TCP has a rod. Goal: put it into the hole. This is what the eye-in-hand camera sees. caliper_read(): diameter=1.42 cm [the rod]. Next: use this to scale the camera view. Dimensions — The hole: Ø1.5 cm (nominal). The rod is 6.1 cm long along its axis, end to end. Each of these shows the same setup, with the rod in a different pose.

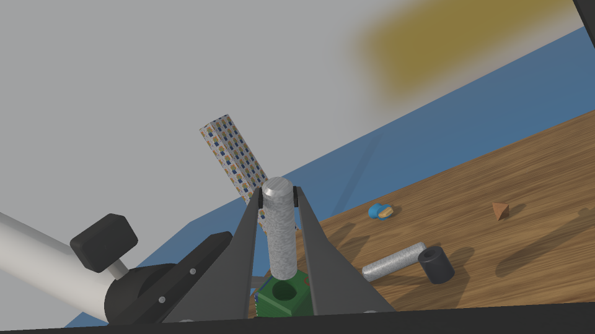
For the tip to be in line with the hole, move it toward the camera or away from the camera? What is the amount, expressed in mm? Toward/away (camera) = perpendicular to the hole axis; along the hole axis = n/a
6 mm away
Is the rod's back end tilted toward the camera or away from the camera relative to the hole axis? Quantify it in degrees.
0.1° away
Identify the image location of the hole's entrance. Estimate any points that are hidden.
[284, 290]
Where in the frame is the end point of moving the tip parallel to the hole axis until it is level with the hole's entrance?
[285, 299]
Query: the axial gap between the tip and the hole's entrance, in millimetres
23

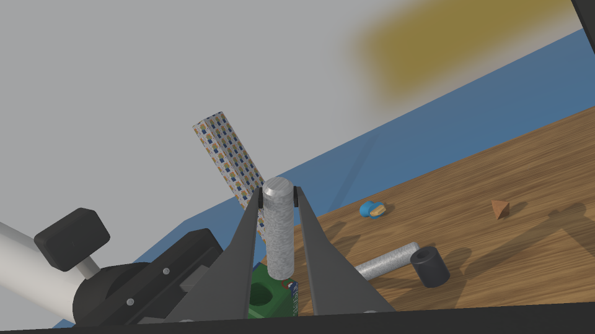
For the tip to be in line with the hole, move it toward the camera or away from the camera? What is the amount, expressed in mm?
11 mm toward
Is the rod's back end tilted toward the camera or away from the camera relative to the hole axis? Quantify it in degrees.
0.0°
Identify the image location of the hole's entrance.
[259, 293]
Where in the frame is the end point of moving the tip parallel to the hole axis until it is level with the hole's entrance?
[281, 274]
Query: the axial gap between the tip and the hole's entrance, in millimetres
2

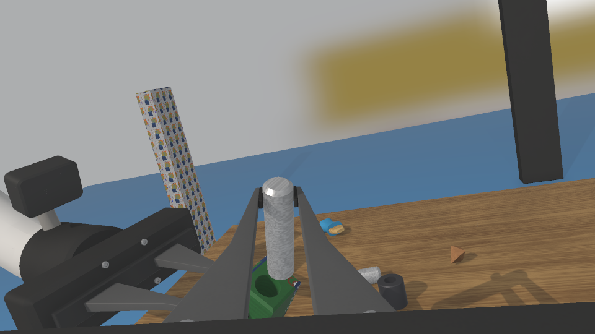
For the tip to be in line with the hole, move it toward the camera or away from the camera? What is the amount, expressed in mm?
1 mm toward
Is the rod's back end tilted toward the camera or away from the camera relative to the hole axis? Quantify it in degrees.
6.1° toward
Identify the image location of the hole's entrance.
[267, 285]
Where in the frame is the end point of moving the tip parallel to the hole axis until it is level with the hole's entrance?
[274, 286]
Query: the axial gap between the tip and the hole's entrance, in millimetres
13

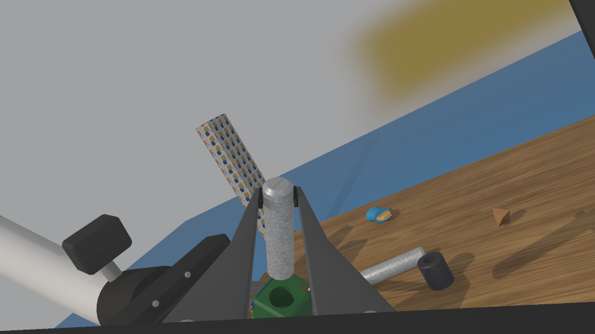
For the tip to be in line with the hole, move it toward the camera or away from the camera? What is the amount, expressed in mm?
0 mm
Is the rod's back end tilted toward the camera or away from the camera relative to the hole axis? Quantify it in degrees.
0.0°
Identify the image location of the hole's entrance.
[281, 296]
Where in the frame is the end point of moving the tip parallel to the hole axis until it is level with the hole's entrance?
[281, 296]
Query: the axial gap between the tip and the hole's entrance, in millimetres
21
